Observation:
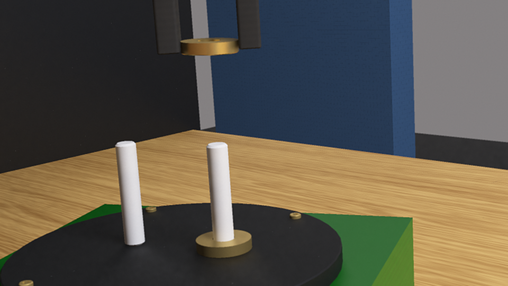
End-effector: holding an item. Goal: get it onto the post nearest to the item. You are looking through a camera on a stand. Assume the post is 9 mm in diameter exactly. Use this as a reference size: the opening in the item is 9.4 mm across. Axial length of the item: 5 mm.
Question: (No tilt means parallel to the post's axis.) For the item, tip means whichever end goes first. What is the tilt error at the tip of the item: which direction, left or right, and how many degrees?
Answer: Left, 2°
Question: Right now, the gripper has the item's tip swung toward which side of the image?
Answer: Left
